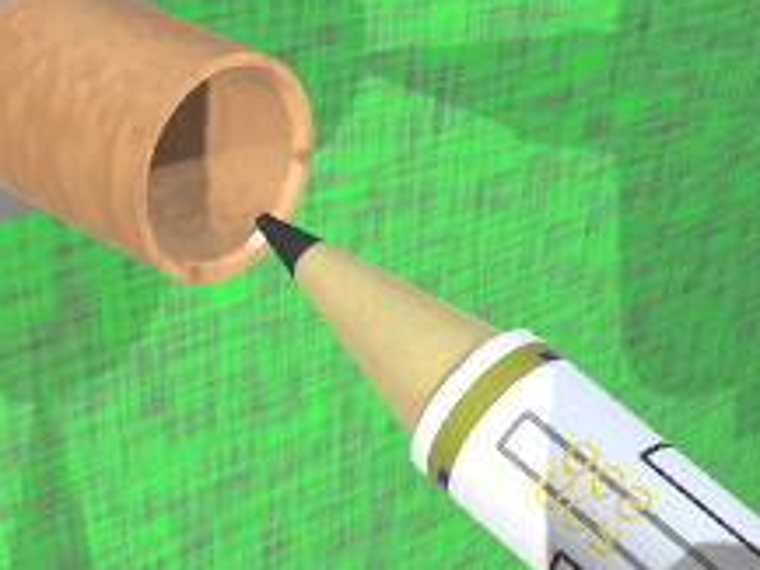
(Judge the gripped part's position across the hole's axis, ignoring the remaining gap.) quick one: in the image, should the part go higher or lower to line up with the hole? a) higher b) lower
a

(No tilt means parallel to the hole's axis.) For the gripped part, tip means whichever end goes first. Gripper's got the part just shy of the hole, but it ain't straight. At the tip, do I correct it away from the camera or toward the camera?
Away

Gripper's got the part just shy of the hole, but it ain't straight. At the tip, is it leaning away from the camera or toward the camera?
Toward

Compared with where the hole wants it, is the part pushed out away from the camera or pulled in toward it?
Pulled in

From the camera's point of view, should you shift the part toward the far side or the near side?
The far side

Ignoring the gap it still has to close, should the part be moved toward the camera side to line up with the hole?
No

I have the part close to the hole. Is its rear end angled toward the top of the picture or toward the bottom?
Bottom
